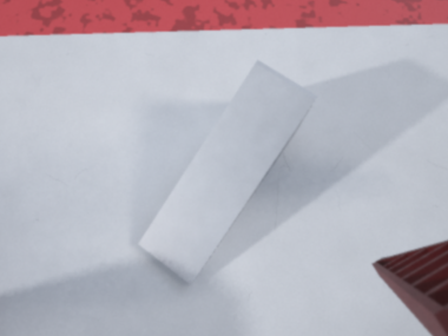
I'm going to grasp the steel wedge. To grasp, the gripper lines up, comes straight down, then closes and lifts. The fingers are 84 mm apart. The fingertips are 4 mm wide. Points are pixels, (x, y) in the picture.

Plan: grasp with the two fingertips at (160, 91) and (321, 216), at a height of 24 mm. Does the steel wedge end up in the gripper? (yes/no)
yes
